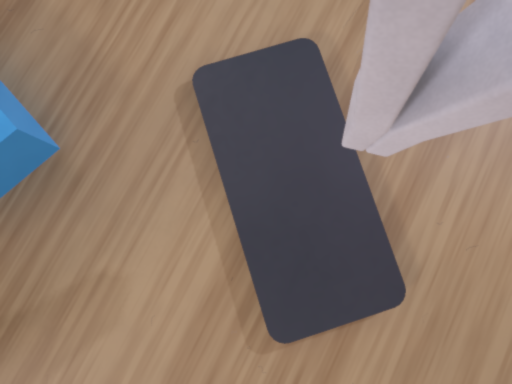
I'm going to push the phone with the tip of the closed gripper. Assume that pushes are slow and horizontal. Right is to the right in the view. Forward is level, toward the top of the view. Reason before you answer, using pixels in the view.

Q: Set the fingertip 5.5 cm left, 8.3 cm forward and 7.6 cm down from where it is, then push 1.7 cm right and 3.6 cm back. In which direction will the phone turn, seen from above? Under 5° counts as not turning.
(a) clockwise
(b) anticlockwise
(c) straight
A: Center of mass: (293, 182)
Path: (218, 25) to (249, 85)
Looking along the push, its line passes 0.2 cm left of the center of mass.
That leaves almost no lever to turn it.
Answer: c
